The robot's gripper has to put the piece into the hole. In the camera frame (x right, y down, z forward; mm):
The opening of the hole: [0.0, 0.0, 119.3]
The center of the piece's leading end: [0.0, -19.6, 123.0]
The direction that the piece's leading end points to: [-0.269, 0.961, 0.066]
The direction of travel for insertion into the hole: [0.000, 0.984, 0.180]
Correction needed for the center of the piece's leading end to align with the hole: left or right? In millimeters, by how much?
0.0 mm
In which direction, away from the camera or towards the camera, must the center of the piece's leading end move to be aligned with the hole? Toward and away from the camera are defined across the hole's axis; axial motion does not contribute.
towards
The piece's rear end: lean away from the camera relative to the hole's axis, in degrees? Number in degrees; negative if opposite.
6
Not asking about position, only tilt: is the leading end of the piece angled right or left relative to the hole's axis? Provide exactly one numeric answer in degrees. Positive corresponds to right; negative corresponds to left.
-16
